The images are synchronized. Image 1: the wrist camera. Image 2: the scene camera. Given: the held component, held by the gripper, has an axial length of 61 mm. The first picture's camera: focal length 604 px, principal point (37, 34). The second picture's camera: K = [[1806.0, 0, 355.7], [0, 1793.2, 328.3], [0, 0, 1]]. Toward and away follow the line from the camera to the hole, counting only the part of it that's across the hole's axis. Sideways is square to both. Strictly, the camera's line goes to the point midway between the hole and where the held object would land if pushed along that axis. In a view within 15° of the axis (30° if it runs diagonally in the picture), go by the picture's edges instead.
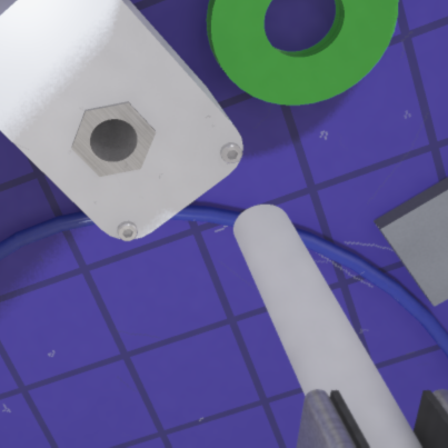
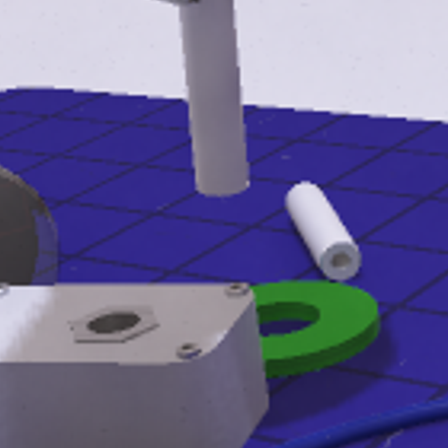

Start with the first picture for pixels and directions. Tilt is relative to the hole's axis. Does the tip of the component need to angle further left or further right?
Further left

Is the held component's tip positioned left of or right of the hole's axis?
right

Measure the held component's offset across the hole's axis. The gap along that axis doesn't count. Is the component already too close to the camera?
No

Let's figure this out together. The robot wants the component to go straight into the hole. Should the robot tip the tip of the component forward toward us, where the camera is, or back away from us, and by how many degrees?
Back away from us, 5 degrees.

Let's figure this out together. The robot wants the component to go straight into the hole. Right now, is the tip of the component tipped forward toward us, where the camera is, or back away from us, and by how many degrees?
Forward toward us, 5 degrees.
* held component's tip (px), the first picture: (261, 226)
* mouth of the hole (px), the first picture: (113, 140)
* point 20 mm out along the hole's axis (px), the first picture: (123, 178)
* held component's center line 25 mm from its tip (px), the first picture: (305, 312)
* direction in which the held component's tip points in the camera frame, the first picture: [0.00, -0.39, 0.92]
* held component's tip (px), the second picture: (222, 185)
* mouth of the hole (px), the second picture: (113, 322)
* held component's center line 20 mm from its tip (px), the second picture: (215, 109)
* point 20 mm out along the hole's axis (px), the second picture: (100, 248)
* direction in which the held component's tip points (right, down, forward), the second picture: [0.05, 0.89, 0.46]
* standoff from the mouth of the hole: 29 mm
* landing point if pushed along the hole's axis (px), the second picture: (238, 294)
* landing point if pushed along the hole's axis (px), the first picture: (224, 164)
